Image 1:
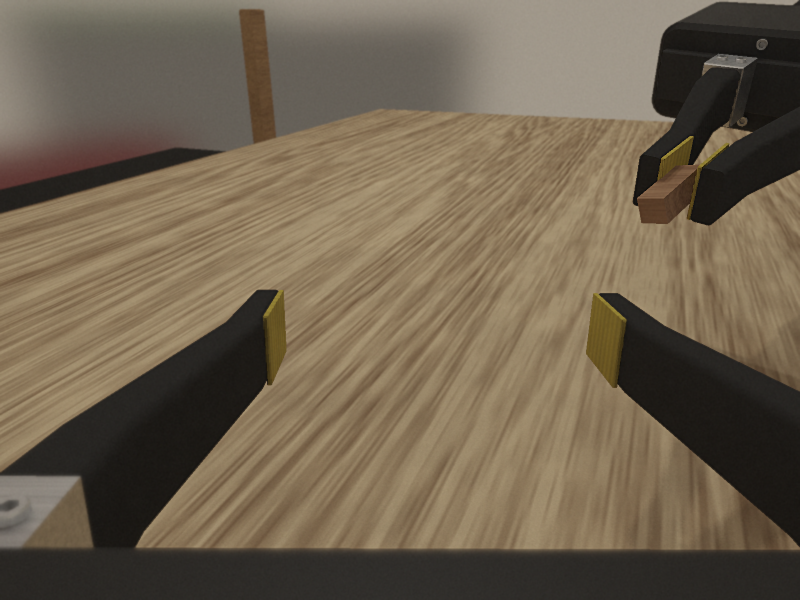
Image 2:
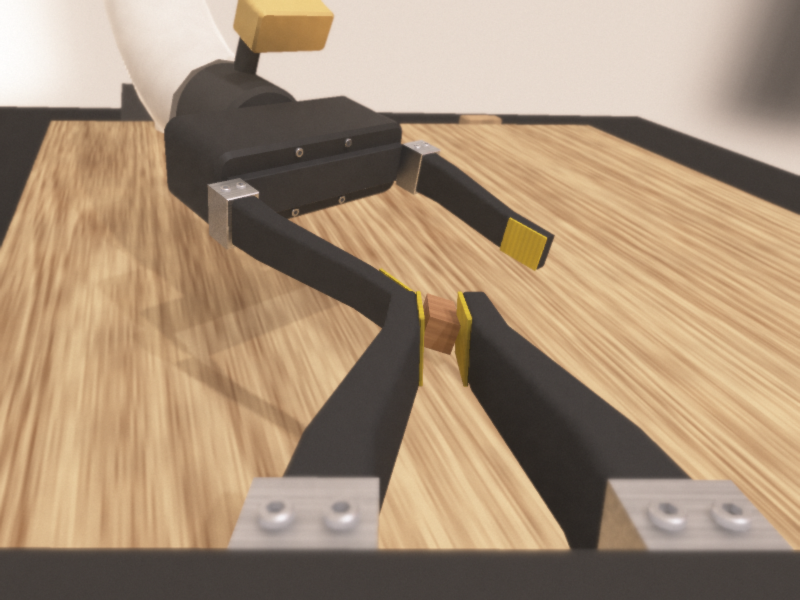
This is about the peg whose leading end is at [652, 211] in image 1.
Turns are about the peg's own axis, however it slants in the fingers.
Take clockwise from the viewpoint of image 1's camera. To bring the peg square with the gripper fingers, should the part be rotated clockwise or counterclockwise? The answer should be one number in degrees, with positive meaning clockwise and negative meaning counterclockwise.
+16.9

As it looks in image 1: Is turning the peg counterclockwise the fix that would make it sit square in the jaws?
no

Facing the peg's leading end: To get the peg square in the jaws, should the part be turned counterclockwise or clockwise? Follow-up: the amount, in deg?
clockwise, 16.9 degrees
